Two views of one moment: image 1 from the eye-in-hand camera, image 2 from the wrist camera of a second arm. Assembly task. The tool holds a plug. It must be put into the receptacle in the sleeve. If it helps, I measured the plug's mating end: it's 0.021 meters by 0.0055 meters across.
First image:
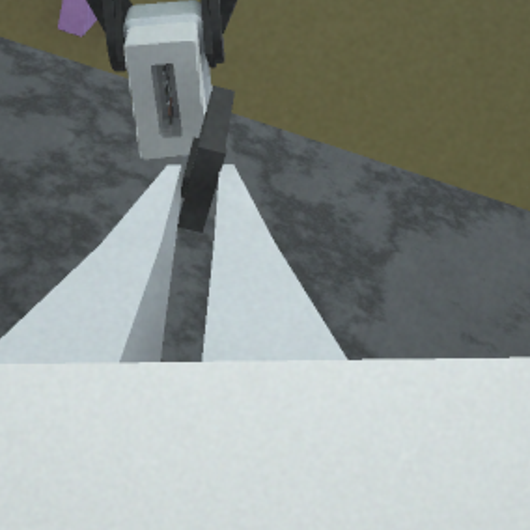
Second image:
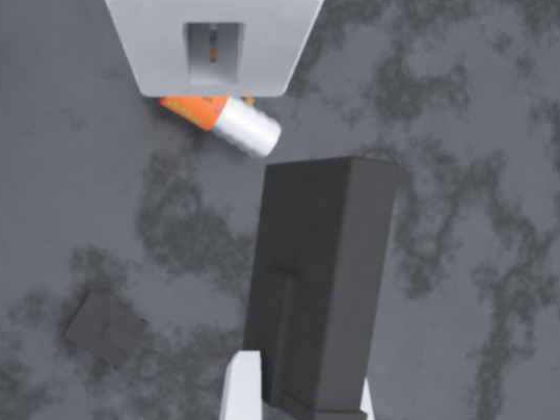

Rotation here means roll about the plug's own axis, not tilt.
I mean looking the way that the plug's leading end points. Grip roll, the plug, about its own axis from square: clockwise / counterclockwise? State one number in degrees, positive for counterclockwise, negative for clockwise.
-15
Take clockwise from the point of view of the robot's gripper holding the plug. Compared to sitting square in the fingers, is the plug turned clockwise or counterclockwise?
clockwise
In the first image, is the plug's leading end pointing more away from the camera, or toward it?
away
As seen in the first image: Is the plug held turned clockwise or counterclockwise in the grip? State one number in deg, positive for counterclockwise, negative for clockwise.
-15
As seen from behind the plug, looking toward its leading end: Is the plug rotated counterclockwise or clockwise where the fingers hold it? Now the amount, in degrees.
clockwise, 15°
